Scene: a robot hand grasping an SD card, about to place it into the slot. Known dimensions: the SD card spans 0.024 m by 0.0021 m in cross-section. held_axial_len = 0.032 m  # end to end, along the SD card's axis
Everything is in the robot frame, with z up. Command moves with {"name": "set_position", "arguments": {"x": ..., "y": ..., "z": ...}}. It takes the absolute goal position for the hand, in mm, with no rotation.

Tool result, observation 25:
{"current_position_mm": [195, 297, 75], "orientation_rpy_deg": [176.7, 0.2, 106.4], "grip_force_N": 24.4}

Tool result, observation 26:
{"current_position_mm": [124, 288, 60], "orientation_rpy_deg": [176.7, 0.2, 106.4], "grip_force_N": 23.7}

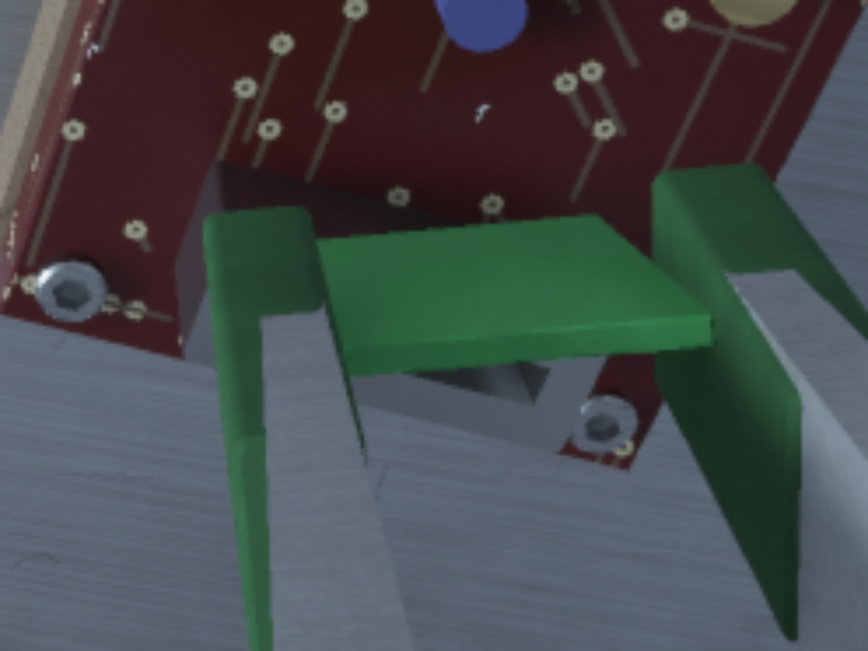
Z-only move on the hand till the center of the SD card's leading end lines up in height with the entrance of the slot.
{"name": "set_position", "arguments": {"x": 124, "y": 288, "z": 60}}
